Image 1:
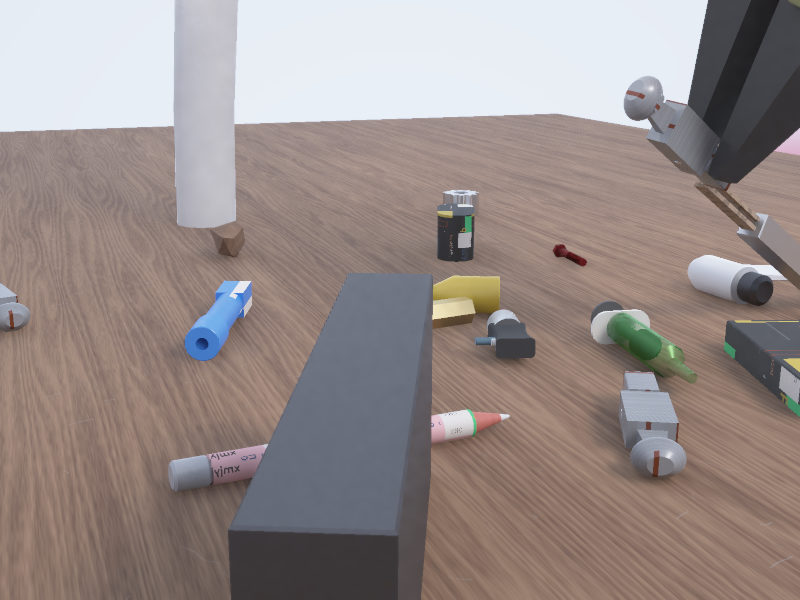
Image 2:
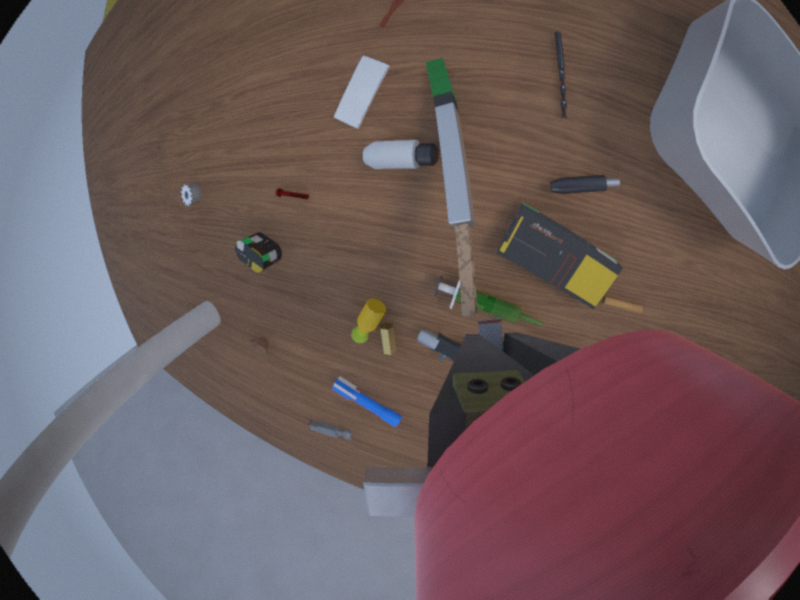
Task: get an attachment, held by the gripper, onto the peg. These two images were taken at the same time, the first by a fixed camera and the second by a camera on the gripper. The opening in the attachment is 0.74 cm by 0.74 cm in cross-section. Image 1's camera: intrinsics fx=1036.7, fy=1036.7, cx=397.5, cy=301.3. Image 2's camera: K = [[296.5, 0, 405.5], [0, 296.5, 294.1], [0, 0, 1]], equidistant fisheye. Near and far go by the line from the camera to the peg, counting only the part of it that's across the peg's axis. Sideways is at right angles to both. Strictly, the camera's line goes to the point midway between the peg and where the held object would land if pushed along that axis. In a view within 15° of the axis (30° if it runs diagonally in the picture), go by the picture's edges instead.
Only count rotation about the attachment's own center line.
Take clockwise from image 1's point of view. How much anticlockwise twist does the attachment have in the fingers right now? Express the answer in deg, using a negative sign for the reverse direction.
+18
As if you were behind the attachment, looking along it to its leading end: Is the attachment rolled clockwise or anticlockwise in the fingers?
anticlockwise
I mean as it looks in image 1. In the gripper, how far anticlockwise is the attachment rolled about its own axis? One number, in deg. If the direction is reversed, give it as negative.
+18
